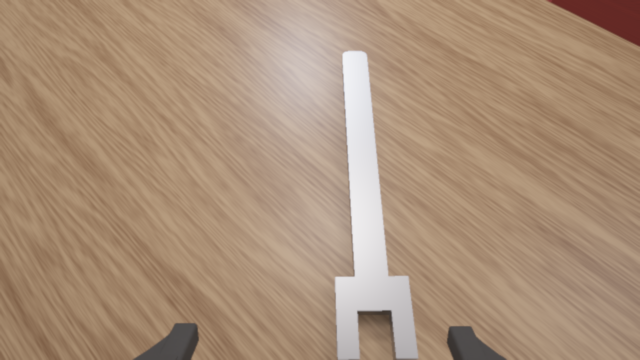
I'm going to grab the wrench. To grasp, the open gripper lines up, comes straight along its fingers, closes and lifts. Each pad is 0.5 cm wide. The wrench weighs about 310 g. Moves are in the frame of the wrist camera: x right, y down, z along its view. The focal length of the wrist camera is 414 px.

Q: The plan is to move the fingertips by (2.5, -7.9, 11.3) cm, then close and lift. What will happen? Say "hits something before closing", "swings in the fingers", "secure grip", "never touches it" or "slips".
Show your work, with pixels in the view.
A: Open fingertips: (292, 138) and (431, 139)
Their height above the table: 0.9 cm
Way in: clear.
The fingers overlap it by 0.5 cm from their tips.
Width at the pads: 1.6 cm
Once gripped, the pads press on it head-on.
Weight: about 310 g
Center of mass: (364, 190)
The pads can hold that.
Answer: secure grip

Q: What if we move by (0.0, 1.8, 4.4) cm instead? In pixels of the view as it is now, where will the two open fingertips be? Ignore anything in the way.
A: (226, 335) and (417, 338)

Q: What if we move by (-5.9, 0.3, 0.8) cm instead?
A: (46, 332) and (280, 335)
